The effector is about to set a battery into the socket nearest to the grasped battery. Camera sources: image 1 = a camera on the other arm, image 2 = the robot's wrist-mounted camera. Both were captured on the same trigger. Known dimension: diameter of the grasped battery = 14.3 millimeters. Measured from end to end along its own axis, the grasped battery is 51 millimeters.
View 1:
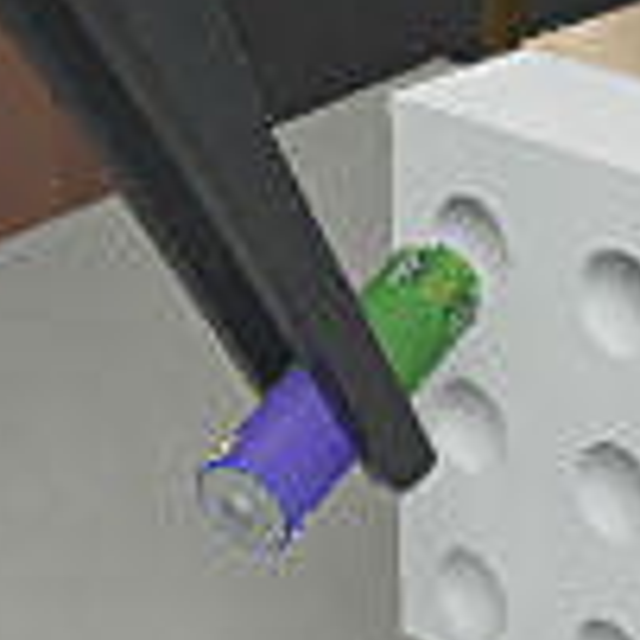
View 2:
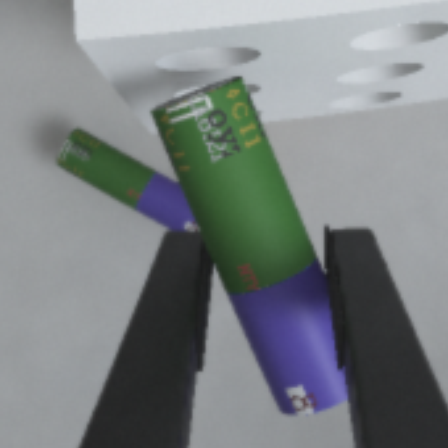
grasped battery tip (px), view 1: [438, 281]
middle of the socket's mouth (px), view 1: [470, 247]
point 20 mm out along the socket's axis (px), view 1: [361, 290]
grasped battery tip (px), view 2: [195, 92]
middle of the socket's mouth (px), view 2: [208, 59]
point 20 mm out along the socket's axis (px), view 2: [223, 200]
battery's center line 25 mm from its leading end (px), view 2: [260, 248]
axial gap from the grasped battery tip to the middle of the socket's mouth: 3.7 mm
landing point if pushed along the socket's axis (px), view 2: [193, 67]
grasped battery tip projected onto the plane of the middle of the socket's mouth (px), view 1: [458, 274]
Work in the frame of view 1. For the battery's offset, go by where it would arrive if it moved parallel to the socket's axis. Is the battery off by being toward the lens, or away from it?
Away from the lens, 4.4 mm.
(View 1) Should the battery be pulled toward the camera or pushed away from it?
pulled
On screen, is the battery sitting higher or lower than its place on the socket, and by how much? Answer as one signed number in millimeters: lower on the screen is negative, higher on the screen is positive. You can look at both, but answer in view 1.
-2.7 mm
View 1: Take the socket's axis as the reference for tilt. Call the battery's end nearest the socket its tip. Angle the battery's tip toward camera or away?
toward
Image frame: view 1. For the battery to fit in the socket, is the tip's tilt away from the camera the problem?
Yes
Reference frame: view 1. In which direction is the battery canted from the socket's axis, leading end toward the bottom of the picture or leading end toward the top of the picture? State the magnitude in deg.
20° up
